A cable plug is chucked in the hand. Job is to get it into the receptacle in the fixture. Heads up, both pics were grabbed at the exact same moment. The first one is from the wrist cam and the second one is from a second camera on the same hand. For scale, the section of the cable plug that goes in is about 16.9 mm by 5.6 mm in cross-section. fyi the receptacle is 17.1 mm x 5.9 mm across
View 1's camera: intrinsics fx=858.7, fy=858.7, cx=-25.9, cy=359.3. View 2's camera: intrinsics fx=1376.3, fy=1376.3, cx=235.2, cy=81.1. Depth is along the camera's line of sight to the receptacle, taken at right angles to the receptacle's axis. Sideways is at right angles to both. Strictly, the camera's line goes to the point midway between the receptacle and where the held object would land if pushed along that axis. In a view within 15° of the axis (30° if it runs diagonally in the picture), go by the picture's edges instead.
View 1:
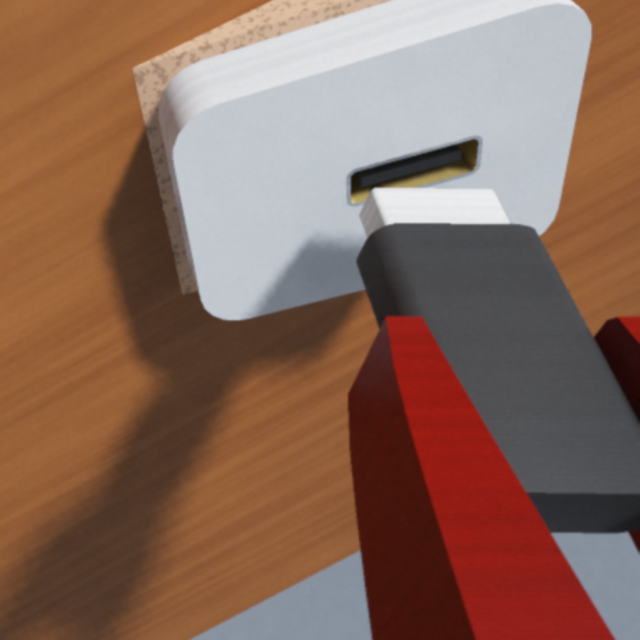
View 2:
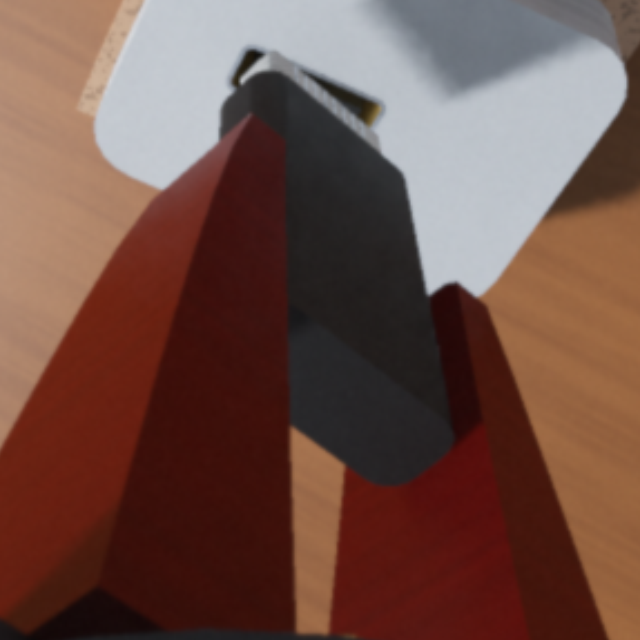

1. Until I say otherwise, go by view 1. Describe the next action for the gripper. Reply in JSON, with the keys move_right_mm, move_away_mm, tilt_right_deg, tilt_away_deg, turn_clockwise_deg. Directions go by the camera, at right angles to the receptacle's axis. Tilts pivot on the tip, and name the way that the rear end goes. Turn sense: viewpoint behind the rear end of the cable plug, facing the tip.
{"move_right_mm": 0.9, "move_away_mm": -1.4, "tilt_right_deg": 6, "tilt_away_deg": -3, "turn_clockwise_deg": -19}
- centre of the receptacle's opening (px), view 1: [412, 172]
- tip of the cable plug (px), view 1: [424, 202]
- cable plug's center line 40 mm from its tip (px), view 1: [532, 448]
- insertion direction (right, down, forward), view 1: [-0.03, -0.72, 0.69]
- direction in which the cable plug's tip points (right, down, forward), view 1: [0.02, -0.80, 0.60]
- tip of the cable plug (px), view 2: [310, 108]
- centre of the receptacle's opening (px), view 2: [305, 95]
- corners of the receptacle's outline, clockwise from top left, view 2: [248, 45], [383, 105], [361, 143], [228, 85]
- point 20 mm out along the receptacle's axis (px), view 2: [291, 196]
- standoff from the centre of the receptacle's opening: 5.1 mm
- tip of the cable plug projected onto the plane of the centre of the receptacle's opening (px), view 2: [313, 85]
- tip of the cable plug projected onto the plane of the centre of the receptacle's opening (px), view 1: [410, 181]
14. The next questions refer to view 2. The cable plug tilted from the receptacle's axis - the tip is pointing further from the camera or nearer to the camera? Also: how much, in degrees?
further, 4 deg
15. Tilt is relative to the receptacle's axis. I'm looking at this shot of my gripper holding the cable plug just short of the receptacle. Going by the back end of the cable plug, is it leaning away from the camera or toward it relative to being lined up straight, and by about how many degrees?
Toward the camera, 4°
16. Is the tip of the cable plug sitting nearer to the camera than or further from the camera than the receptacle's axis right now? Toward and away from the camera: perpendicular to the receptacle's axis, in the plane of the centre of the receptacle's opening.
nearer
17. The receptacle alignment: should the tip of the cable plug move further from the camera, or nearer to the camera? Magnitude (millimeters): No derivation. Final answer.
further, 1.5 mm
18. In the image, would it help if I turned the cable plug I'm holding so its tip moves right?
Yes
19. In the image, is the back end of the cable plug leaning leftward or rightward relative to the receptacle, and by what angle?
Rightward, 6°
